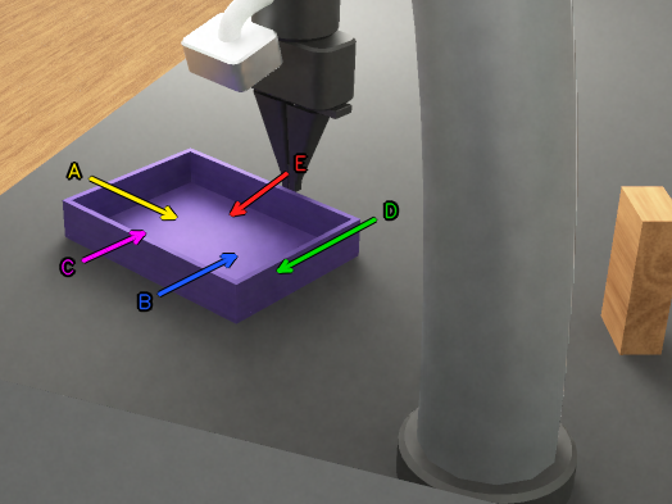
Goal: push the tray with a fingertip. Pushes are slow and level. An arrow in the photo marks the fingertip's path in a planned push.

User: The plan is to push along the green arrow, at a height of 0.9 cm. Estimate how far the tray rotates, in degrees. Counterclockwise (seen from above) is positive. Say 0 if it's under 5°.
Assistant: -30
